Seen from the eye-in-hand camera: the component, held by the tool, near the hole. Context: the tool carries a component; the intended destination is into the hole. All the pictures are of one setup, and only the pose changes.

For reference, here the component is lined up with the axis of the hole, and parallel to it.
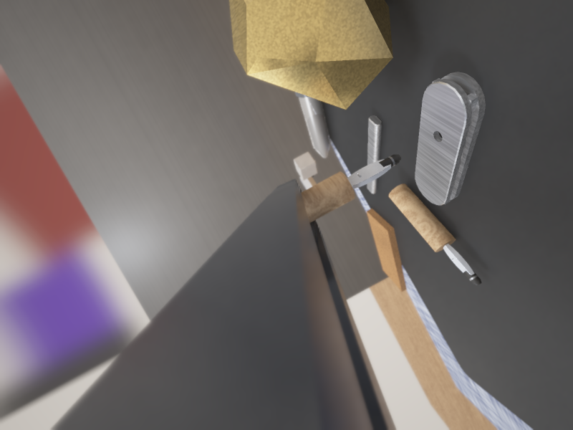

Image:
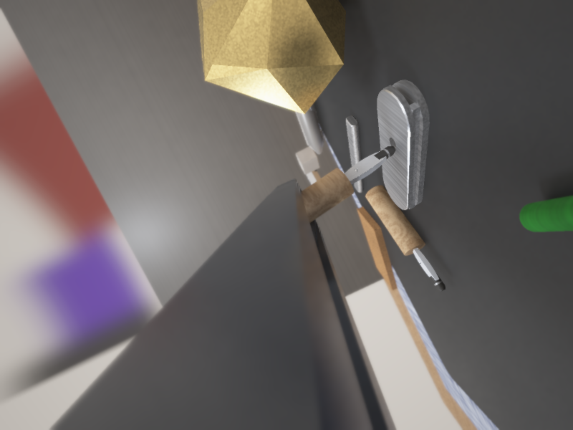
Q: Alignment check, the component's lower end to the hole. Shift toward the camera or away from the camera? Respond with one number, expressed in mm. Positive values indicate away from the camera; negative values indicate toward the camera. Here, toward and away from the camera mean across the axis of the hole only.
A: -0.8
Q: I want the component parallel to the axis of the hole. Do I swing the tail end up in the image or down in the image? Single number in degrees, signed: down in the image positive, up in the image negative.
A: -7
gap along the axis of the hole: 0.3 mm

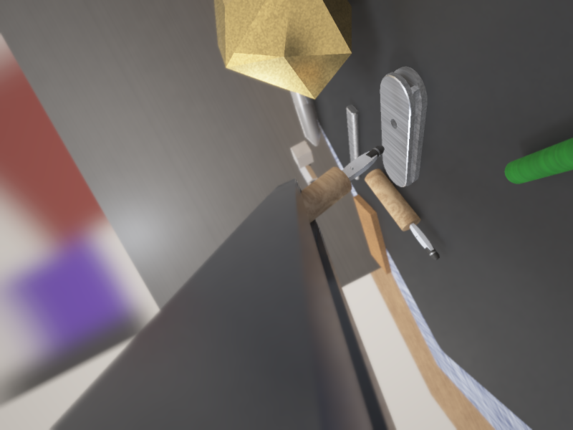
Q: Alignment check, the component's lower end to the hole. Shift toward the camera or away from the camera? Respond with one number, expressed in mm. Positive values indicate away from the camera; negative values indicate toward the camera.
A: 7.0
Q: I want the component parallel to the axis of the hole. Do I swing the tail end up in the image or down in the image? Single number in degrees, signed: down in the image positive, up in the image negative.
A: -9
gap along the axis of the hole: 12.1 mm

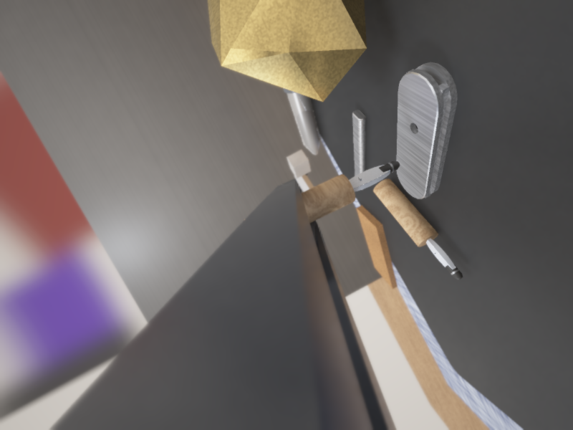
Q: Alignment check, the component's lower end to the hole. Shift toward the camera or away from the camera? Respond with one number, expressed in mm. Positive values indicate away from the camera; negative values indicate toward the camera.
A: -4.1
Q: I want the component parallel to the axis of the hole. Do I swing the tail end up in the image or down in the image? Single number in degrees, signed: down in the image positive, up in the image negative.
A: 3
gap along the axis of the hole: 10.3 mm

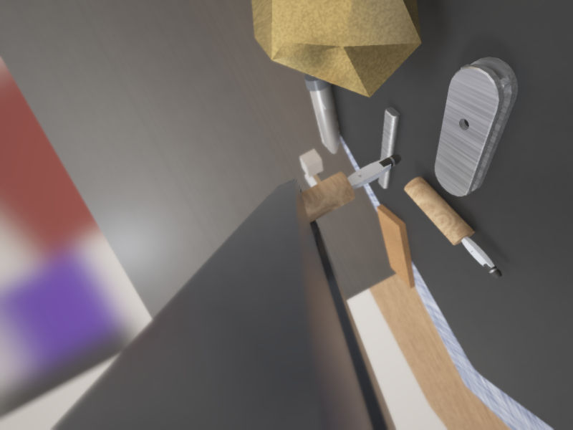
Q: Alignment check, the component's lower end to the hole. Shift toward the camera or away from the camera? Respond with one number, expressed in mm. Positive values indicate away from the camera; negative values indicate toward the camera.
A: -1.7
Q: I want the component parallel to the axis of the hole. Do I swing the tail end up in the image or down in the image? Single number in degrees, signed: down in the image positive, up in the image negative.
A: 0
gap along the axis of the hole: 27.8 mm

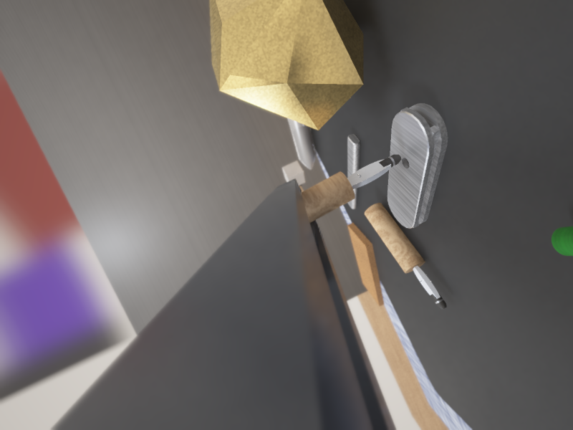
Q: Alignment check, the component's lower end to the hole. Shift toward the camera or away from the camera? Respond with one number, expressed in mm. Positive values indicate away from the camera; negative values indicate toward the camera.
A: 1.9
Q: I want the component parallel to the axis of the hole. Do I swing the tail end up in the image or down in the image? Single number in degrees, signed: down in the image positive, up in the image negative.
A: -3
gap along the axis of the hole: 2.3 mm

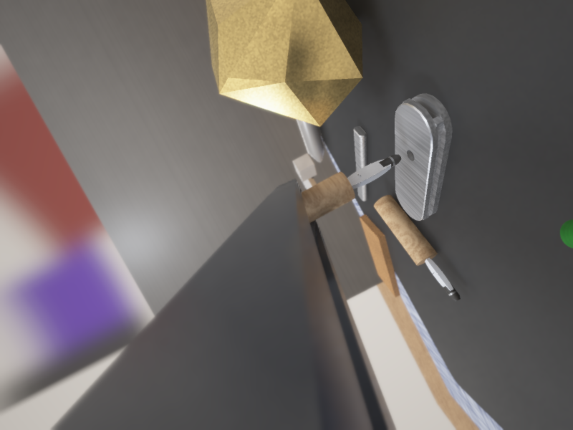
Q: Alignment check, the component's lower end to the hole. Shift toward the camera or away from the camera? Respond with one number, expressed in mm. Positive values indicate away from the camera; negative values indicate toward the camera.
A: -0.4
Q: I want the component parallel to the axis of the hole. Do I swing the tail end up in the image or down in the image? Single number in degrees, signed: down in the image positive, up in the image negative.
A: -1
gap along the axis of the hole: 4.0 mm

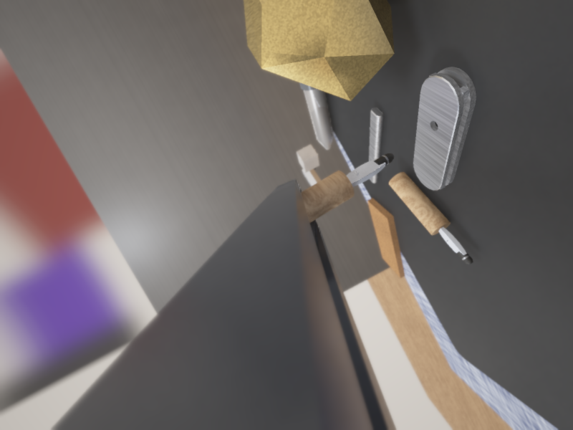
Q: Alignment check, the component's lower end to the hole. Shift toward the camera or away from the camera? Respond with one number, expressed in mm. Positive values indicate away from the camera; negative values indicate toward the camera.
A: 6.1
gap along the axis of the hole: 25.2 mm
